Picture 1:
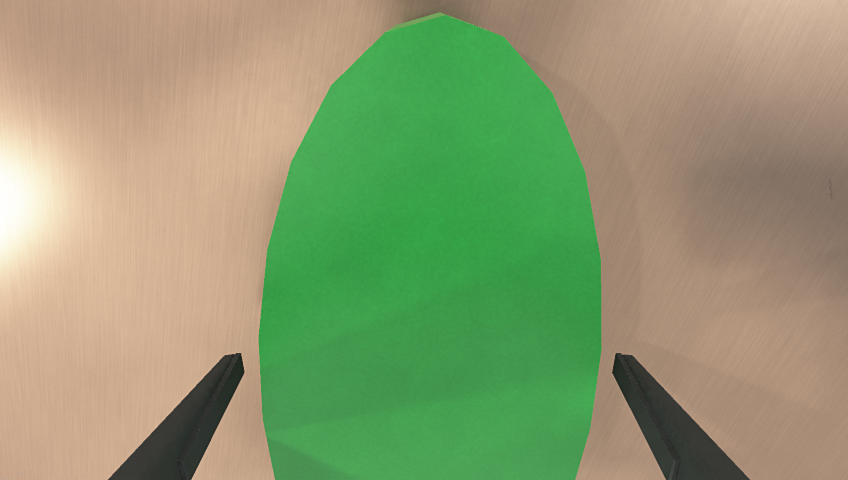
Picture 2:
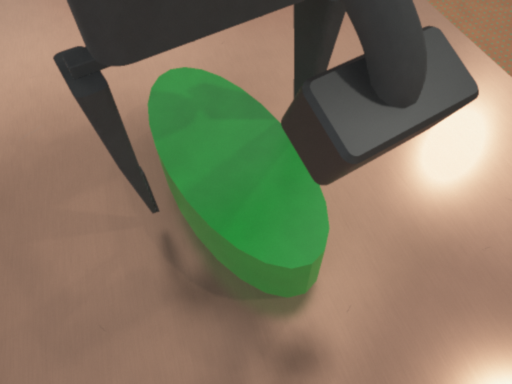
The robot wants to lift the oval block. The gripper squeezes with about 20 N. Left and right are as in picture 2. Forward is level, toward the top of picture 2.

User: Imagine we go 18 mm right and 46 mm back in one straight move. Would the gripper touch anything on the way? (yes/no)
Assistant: no
